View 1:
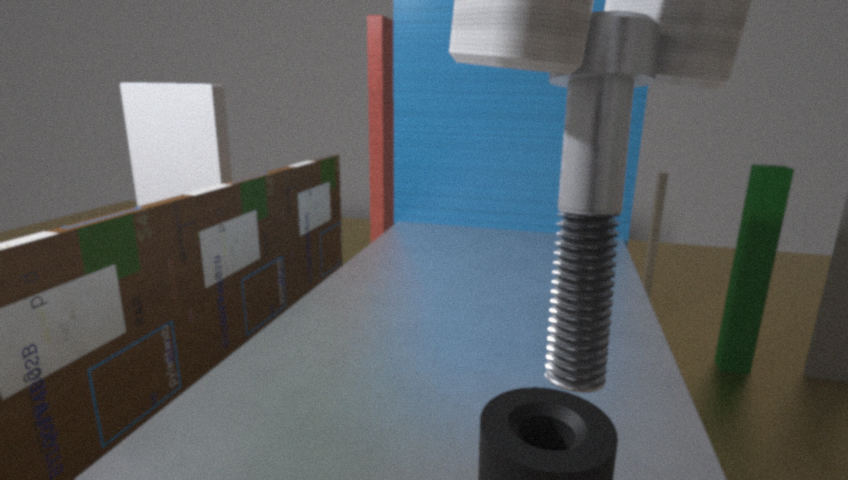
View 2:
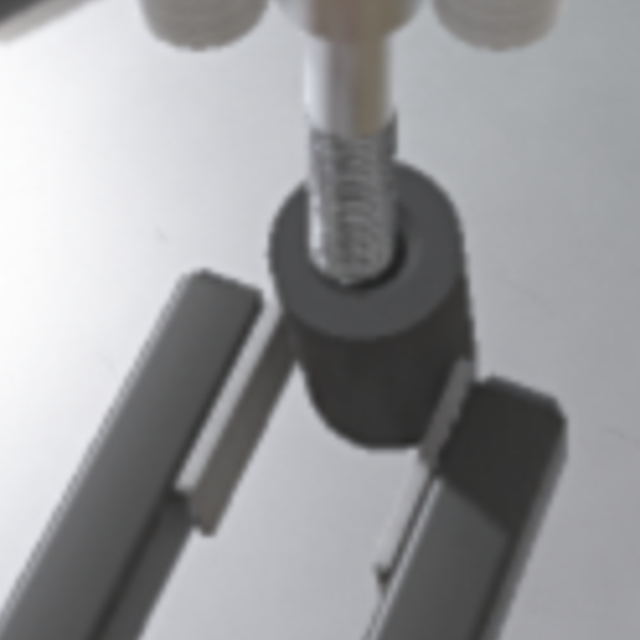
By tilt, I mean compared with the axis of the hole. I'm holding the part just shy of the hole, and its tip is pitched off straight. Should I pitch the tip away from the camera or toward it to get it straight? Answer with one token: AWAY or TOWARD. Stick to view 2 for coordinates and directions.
AWAY
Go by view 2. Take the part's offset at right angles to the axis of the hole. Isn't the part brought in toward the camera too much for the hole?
Yes
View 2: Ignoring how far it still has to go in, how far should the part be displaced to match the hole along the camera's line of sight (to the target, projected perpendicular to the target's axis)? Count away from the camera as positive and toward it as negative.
+4 mm
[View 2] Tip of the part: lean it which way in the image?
Right
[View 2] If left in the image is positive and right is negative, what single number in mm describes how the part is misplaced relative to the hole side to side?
+1 mm
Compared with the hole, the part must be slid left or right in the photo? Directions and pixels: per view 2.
Right
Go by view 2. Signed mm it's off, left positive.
1 mm
